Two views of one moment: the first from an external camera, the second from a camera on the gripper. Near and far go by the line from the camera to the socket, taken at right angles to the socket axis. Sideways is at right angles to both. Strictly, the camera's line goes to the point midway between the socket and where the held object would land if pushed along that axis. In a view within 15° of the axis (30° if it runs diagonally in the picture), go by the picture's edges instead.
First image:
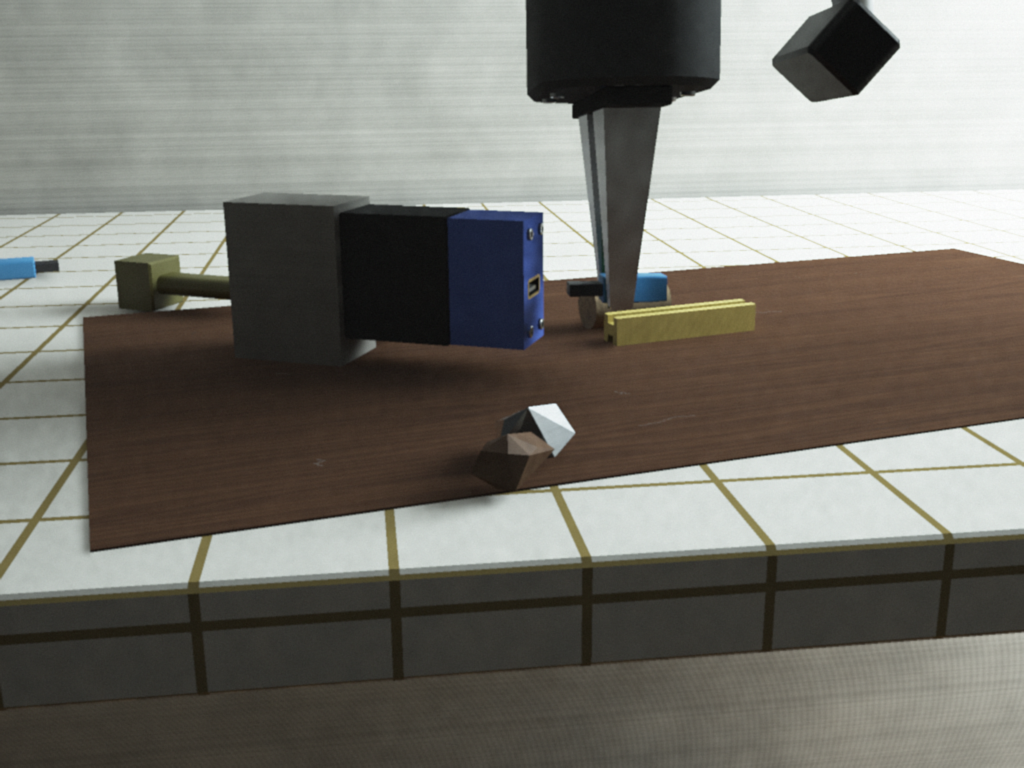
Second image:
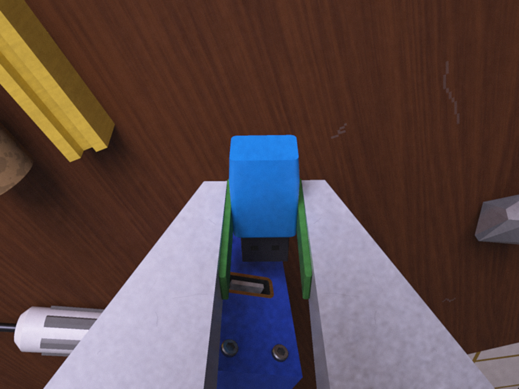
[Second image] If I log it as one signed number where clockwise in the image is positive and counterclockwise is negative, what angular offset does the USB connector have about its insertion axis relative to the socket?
5°

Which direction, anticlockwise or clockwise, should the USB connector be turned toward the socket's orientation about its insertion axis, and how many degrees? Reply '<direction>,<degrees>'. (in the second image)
anticlockwise,5

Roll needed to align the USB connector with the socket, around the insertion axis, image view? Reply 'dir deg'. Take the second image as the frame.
ccw 5

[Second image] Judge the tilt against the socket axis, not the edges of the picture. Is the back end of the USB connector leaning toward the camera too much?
Yes

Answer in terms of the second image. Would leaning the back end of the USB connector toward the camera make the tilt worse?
Yes

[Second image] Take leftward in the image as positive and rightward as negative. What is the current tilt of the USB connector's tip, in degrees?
-19°

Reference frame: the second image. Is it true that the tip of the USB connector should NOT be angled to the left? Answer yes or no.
no
